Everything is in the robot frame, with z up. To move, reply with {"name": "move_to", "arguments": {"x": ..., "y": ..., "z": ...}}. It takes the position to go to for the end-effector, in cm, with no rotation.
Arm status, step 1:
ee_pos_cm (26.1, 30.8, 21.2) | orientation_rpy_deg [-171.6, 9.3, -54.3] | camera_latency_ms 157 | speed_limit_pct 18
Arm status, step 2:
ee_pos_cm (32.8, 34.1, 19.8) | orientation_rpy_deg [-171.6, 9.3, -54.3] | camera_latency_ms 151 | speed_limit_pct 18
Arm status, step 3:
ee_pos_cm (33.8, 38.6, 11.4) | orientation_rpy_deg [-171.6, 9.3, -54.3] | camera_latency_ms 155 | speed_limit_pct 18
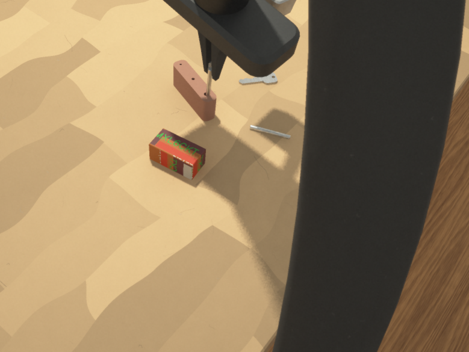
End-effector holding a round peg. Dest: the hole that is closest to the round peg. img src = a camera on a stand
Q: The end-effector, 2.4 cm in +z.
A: {"name": "move_to", "arguments": {"x": 33.8, "y": 38.6, "z": 13.8}}
